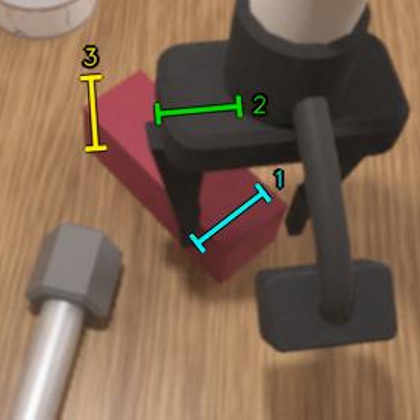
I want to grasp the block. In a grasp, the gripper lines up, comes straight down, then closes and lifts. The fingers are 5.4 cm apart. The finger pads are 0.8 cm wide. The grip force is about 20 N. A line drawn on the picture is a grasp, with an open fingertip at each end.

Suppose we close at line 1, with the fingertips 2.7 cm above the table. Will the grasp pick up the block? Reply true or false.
true
